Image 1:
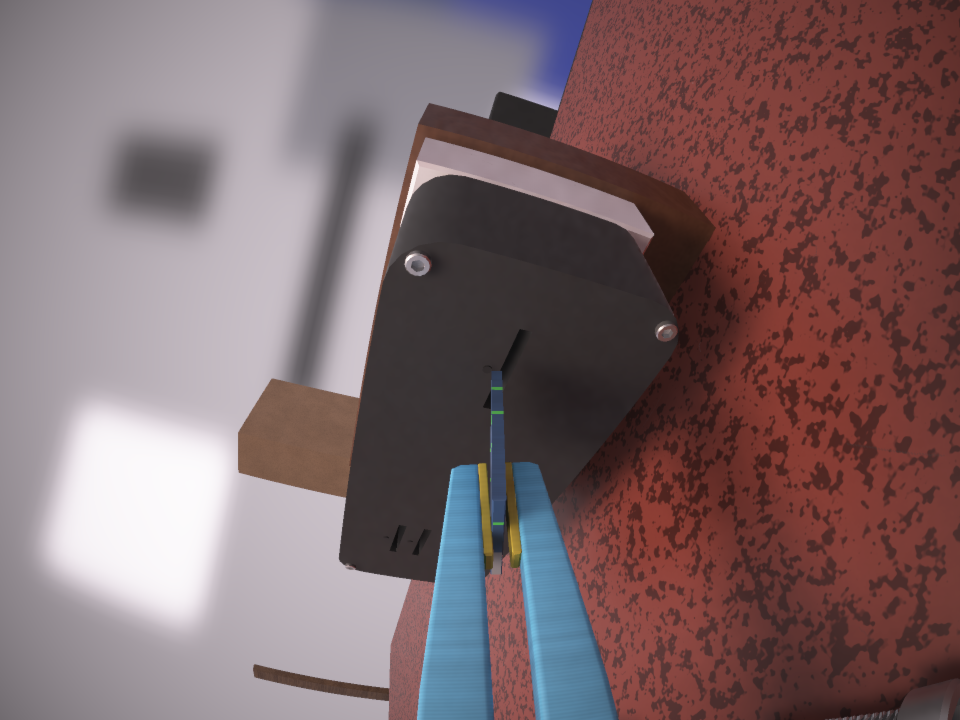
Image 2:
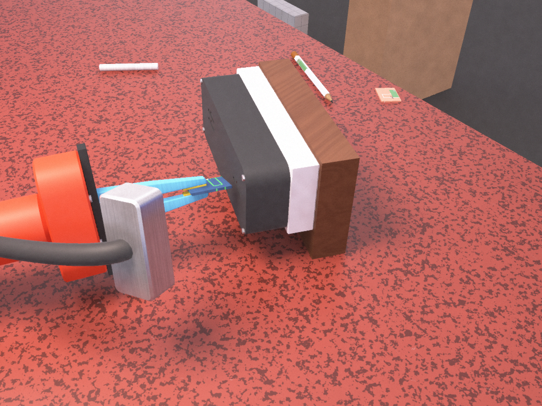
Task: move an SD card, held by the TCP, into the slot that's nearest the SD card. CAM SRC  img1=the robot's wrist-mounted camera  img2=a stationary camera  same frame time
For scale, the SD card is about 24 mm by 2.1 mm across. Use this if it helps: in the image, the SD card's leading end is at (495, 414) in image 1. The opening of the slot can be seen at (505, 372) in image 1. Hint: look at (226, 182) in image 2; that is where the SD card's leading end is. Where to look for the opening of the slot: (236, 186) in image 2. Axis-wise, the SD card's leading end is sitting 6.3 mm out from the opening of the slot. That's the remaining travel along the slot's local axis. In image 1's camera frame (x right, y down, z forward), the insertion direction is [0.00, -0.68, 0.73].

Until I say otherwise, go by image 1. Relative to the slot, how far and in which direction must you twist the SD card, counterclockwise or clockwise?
Twist it 18° clockwise.
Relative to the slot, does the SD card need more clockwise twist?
Yes.
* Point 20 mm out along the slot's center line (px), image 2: (211, 190)
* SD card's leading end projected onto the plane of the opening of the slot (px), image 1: (495, 393)
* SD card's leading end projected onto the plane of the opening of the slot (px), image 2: (234, 180)
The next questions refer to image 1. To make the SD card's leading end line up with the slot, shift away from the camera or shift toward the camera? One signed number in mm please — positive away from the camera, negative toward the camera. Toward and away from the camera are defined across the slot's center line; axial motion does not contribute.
-6.3
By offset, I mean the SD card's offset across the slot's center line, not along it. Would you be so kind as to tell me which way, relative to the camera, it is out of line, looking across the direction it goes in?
Away from the camera
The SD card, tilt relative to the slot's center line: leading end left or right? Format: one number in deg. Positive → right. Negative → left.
0
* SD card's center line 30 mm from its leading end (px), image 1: (497, 532)
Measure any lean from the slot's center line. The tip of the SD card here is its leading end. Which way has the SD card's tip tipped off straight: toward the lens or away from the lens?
Away from the lens, by 7°.
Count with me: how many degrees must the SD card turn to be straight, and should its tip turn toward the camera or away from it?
7 degrees, toward the camera.
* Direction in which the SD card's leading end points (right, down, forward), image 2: [0.91, -0.19, 0.36]
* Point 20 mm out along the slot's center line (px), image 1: (509, 448)
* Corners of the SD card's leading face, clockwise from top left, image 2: (221, 176), (232, 185), (232, 188), (221, 178)
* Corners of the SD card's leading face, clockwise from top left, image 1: (491, 370), (501, 370), (499, 452), (490, 452)
